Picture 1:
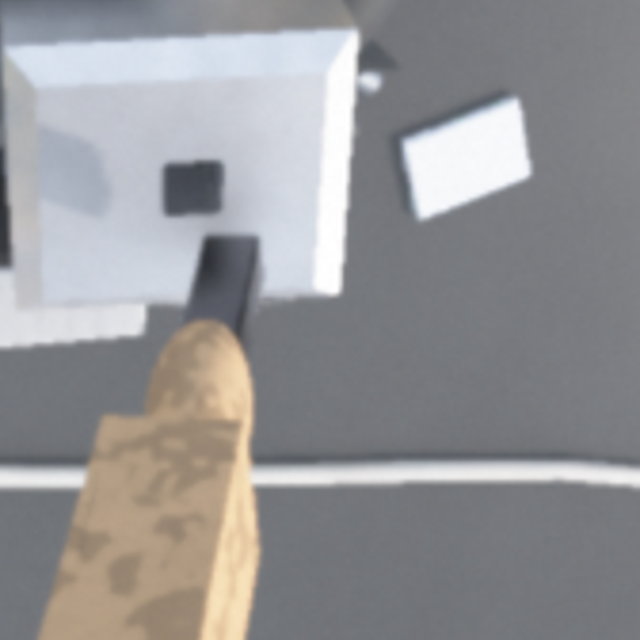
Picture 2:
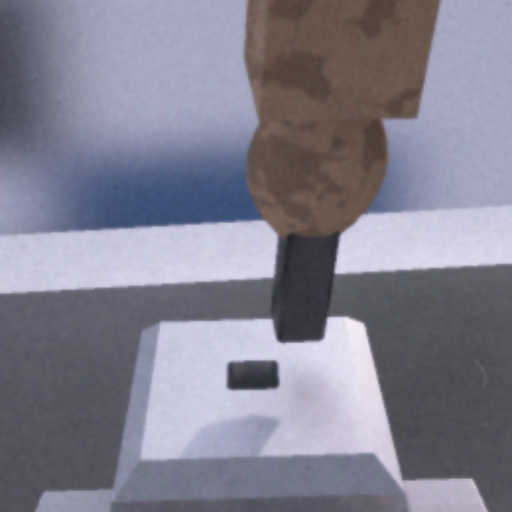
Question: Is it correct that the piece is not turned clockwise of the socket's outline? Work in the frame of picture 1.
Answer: Yes
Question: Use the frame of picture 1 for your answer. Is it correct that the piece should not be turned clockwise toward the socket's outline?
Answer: No
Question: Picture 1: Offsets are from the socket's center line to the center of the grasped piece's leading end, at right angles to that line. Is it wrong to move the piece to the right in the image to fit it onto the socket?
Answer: Yes
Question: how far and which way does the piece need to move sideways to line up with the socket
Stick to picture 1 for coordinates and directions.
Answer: 1.4 mm left
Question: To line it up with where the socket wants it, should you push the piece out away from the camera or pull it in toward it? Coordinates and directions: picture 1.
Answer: Pull in
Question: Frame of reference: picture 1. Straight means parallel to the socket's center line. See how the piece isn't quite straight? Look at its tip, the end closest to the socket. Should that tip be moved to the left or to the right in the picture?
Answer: Left
